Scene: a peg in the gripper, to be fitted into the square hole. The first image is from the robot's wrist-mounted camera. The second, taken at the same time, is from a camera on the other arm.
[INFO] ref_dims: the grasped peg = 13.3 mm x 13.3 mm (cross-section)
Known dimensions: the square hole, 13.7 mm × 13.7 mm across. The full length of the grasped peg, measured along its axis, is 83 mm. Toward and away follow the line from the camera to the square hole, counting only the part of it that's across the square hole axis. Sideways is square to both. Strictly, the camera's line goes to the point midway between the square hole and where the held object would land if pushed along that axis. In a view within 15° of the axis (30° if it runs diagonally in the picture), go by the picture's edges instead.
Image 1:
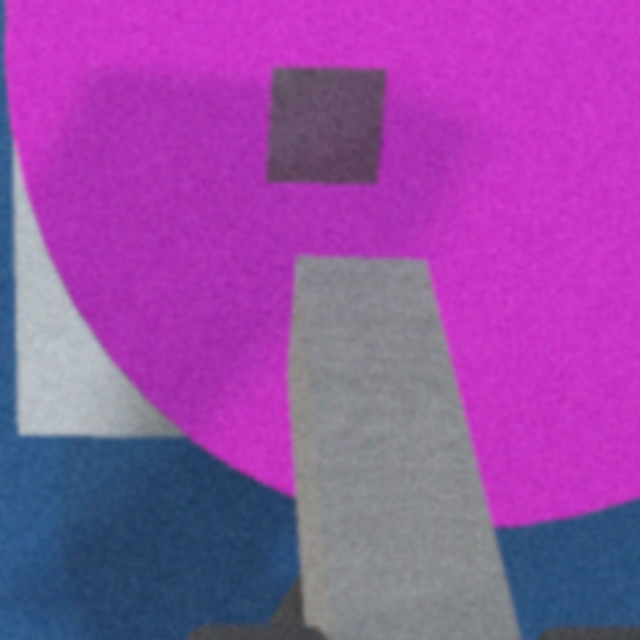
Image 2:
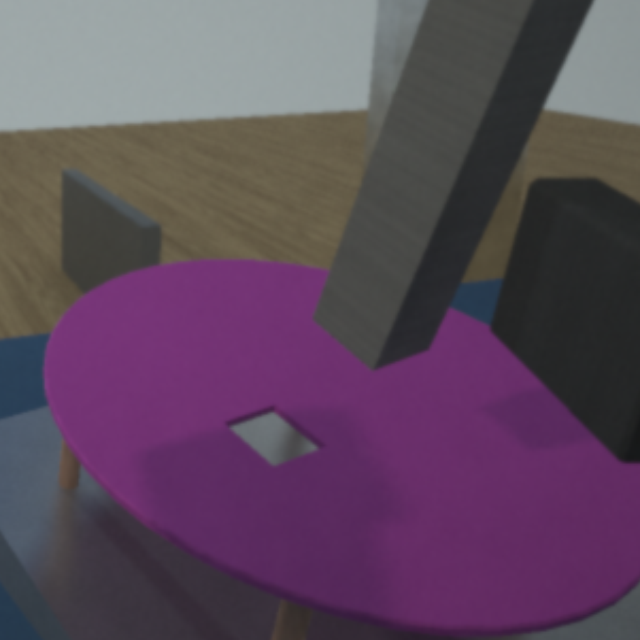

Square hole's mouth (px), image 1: (326, 128)
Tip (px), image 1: (354, 315)
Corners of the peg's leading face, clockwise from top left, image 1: (296, 254), (425, 258), (410, 374), (287, 370)
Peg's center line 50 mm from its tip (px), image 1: (395, 587)
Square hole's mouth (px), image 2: (274, 433)
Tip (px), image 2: (369, 335)
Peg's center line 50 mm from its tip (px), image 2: (485, 56)
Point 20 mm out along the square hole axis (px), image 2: (293, 345)
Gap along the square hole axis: 30.1 mm
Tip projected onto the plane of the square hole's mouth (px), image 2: (332, 478)
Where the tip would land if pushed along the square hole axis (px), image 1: (324, 245)
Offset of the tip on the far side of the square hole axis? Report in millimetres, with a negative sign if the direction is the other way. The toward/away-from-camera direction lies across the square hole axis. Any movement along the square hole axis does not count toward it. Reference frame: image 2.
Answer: -7.6
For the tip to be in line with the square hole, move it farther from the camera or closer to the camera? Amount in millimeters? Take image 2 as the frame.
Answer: Farther, 7.6 mm
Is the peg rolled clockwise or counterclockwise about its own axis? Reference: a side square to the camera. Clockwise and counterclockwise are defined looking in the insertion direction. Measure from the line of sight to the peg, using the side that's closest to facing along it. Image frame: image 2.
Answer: Clockwise
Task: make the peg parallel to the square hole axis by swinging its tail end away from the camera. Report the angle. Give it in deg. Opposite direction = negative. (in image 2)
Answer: 7.5
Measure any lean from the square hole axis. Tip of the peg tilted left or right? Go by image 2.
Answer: Left
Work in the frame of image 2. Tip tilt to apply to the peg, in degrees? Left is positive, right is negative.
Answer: -5.9°
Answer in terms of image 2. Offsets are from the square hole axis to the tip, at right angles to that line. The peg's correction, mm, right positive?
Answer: -11.6 mm
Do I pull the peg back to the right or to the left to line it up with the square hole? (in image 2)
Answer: left
